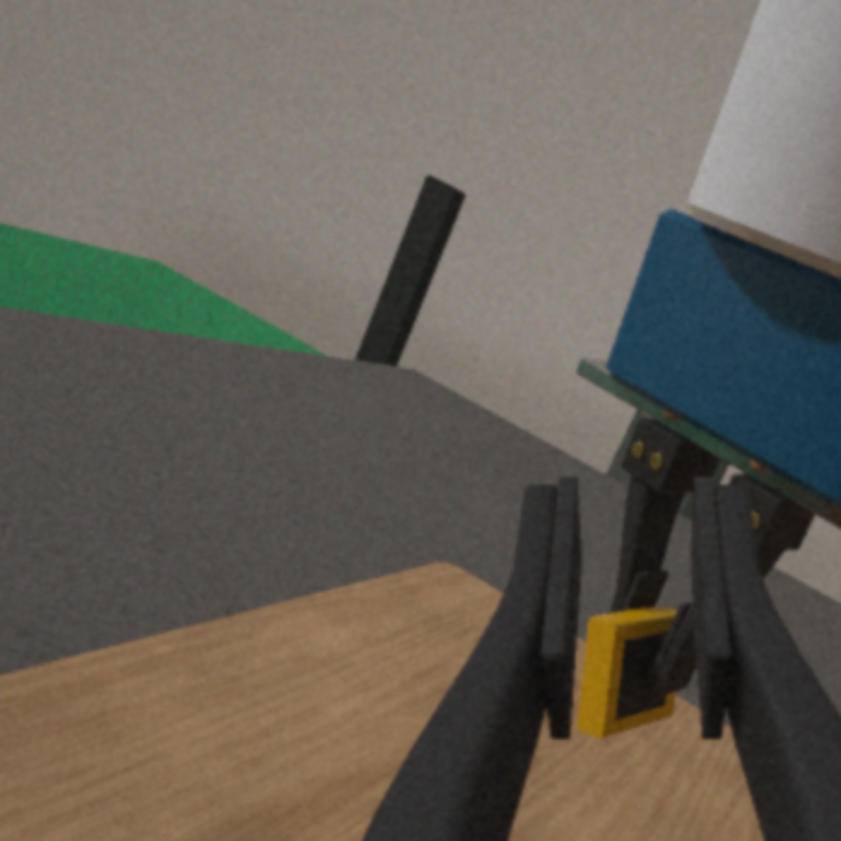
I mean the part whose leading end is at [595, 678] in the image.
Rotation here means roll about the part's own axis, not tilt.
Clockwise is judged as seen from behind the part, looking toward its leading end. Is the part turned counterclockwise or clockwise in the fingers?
clockwise
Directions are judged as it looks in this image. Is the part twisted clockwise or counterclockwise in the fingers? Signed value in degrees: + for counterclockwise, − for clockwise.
18
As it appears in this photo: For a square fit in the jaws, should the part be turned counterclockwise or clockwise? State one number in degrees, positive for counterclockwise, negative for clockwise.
-18
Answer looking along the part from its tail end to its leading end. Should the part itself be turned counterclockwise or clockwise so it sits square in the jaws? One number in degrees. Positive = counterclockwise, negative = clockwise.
18
